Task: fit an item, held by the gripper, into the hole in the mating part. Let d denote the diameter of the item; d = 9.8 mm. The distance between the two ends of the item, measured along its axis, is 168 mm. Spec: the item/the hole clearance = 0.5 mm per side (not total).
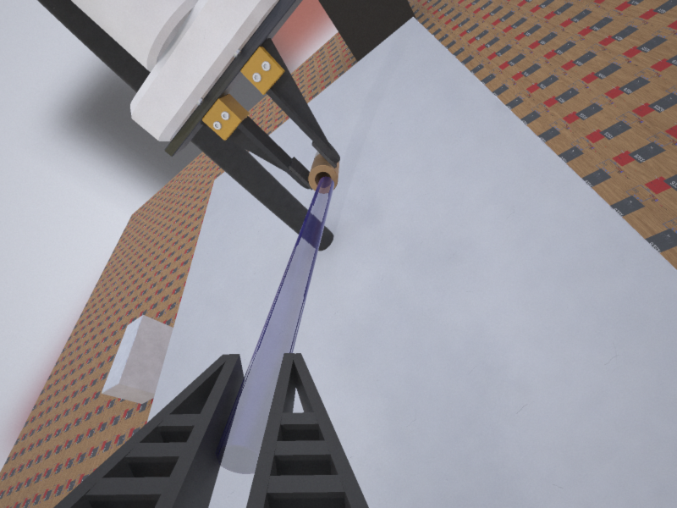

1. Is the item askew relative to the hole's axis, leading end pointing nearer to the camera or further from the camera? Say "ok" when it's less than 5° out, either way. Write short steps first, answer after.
If it were straight, the item would be seen about 20° from end-on
It's seen about 19° from end-on
Its rear end leans 20 - 19 = 1° nearer to the camera, so its leading end points further from the camera
Answer: ok

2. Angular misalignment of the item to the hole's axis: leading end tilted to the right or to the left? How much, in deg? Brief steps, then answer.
Leading end at (326, 184)
50 mm back along its center line: (316, 216)
If it were straight, that would be at (320, 219)
The difference has a component of 4.7 px to the left
At about 2.03 px/mm, that's 4.7 / 2.03 = 2.3 mm
Its rear end leans asin(2.3 / 50) = 3° that way, so its leading end points to the right
Answer: Right, 3°

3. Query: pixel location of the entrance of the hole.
(323, 179)

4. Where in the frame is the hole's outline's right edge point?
(331, 181)

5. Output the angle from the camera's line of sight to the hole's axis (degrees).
19°

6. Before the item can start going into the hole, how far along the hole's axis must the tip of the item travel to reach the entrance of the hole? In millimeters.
9.6 mm

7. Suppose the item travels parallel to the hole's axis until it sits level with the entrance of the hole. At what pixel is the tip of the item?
(327, 179)

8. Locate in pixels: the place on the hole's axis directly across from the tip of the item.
(322, 185)
